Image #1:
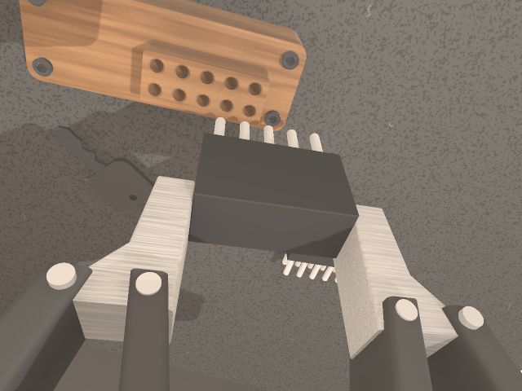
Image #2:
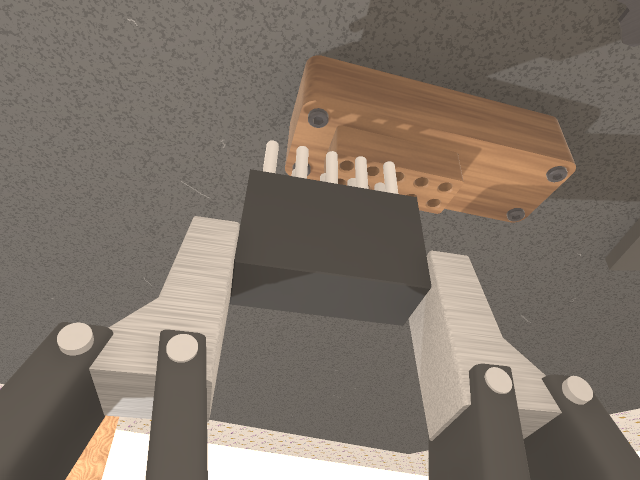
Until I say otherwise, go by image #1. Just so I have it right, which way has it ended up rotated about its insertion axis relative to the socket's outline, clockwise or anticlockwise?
Anticlockwise
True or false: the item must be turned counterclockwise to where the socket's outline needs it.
False
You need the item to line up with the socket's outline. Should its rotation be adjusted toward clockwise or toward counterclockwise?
It should be adjusted toward clockwise.
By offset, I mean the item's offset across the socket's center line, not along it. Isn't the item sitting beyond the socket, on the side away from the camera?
Yes
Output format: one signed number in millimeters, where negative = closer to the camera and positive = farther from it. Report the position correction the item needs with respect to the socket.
-14
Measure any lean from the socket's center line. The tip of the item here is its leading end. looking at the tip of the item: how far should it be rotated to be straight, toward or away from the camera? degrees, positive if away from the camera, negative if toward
+4°
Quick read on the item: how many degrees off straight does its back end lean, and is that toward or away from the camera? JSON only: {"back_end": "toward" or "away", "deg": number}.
{"back_end": "away", "deg": 4}
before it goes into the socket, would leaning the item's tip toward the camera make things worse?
yes
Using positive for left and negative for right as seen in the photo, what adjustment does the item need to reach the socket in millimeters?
+21 mm
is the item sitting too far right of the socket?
yes
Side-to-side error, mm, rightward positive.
21 mm
